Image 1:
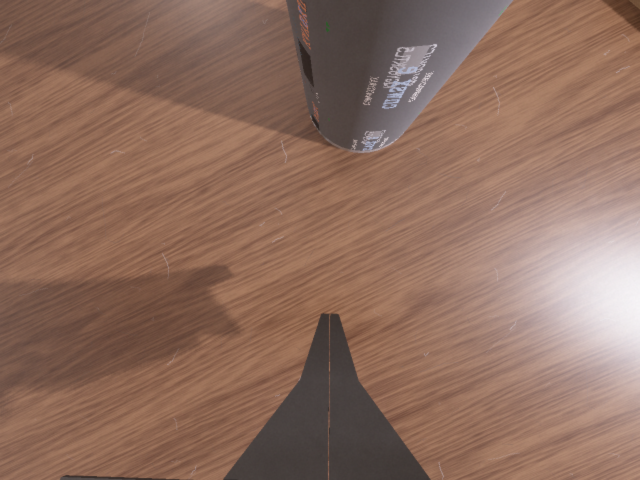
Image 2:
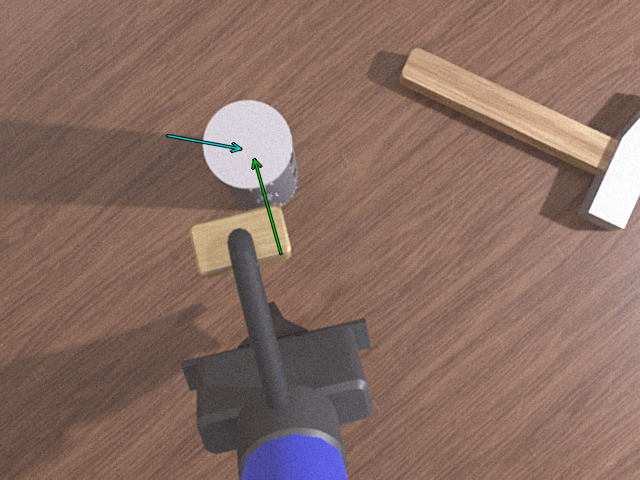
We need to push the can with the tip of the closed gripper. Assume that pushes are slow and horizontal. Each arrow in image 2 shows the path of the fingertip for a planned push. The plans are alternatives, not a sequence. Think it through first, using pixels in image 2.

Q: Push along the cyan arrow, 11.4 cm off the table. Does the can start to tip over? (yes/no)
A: Center of mass: (256, 162)
Path: (167, 135) to (240, 148)
The push is 11.4 cm up, and the edge of the base is 2.6 cm past the center of mass.
Tipping takes table friction over about 0.2, and most tables have more.
Answer: yes

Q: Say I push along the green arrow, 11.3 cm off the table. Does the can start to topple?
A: Center of mass: (256, 162)
Path: (280, 253) to (254, 159)
The push is 11.3 cm up, and the edge of the base is 2.6 cm past the center of mass.
Tipping takes table friction over about 0.2, and most tables have more.
Answer: Yes.
